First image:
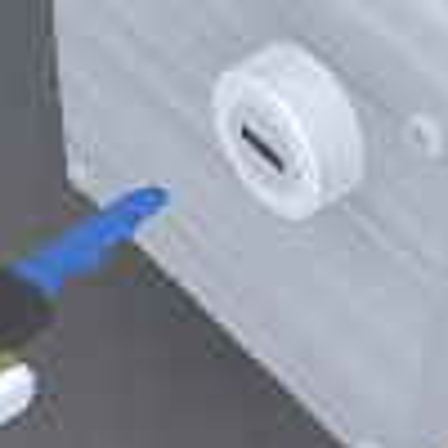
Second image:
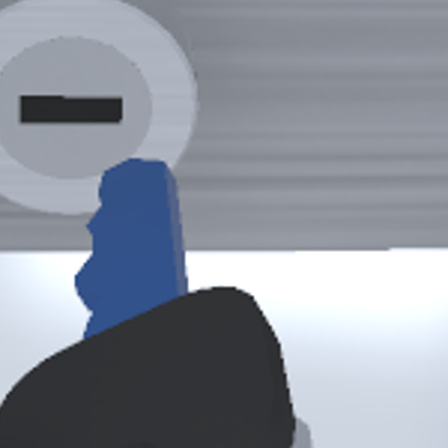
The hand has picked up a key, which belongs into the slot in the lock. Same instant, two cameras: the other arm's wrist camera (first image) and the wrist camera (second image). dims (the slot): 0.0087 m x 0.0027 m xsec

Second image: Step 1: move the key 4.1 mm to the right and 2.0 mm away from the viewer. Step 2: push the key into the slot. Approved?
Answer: Not yet. That move goes the wrong way. Tilt the key's back end 3° away from the viewer, pivoting on its leading end. Turn it 29° clockwise, as seen from its back end. Shift the key 4.1 mm to the left and 2.0 mm away from the viewer. Then push it straight in.

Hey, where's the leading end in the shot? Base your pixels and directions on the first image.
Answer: (162,192)

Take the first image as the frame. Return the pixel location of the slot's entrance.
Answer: (262,148)

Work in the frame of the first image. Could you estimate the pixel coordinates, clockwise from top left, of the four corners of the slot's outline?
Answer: (241,122), (284,160), (283,174), (240,136)

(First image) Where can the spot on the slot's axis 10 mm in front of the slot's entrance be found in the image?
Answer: (204,185)

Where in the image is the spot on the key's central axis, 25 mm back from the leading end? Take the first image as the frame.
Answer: (13,297)

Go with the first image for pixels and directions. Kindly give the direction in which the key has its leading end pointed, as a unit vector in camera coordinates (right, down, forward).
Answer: [0.78, -0.58, 0.24]

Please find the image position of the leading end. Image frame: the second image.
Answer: (123,174)

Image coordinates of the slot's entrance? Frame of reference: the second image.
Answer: (70,110)

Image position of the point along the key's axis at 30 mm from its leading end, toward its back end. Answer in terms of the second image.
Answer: (135,407)

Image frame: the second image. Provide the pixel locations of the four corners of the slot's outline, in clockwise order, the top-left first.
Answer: (19,95), (122,96), (121,124), (20,123)

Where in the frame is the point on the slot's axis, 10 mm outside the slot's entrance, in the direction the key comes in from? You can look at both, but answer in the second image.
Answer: (70,170)

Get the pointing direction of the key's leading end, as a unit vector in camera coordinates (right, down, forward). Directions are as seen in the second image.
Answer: [-0.06, -0.36, 0.93]

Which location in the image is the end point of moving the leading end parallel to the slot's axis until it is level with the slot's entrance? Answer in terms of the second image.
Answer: (118,88)

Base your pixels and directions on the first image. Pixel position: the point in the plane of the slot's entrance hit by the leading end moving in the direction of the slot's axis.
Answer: (242,141)

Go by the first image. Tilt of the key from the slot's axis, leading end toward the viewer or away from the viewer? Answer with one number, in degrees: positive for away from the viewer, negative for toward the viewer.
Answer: -3
